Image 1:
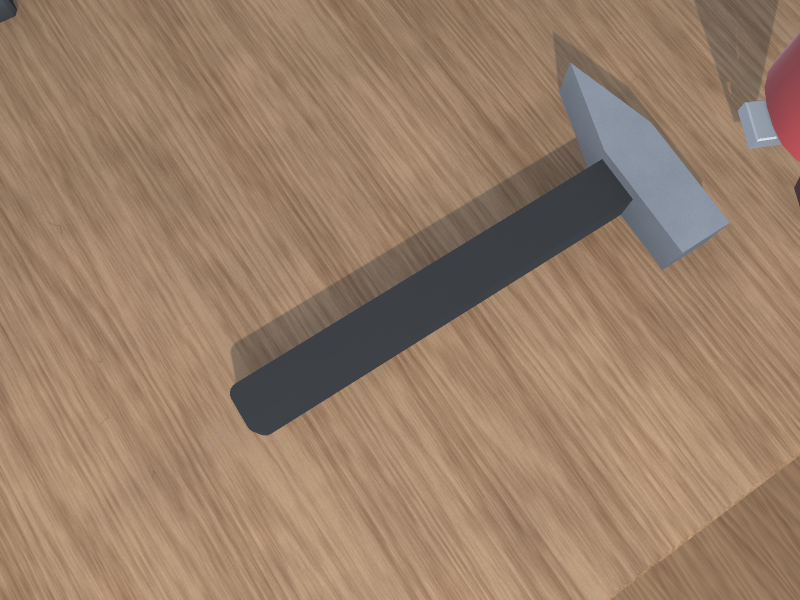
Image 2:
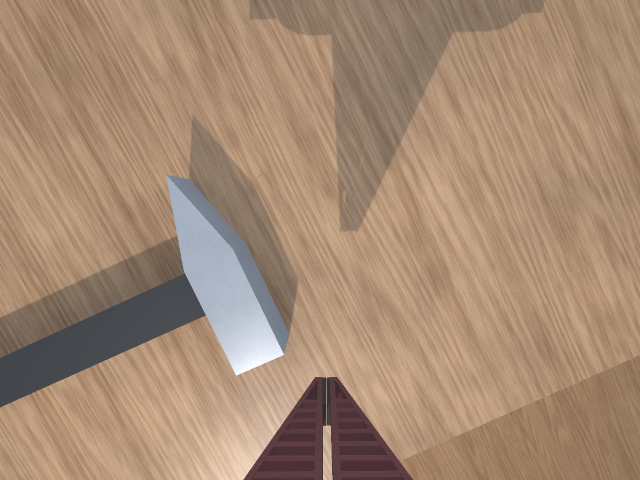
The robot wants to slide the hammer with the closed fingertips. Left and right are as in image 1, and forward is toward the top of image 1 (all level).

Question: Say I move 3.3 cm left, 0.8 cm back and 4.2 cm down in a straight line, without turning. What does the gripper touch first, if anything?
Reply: The hammer
